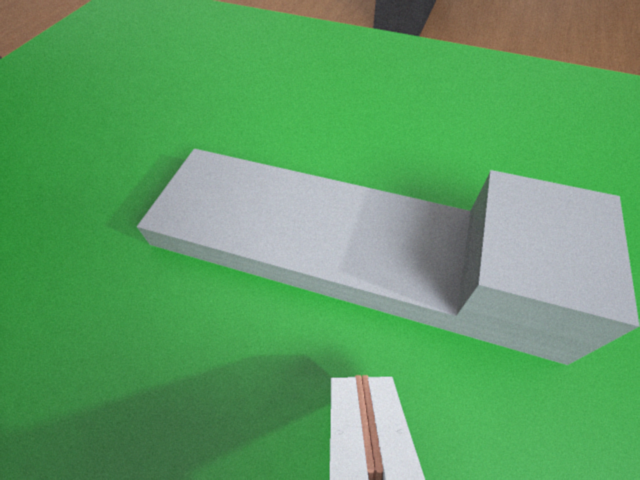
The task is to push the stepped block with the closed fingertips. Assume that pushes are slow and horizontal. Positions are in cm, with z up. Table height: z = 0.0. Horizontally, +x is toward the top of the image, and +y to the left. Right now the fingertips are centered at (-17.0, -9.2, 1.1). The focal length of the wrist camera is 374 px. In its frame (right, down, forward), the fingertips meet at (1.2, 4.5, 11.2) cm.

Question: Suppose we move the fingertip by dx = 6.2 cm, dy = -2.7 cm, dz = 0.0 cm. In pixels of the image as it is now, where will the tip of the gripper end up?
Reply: (421, 221)

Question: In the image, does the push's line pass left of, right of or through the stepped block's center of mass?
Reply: Right of it

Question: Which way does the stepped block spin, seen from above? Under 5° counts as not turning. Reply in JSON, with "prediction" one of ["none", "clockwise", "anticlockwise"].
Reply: {"prediction": "anticlockwise"}
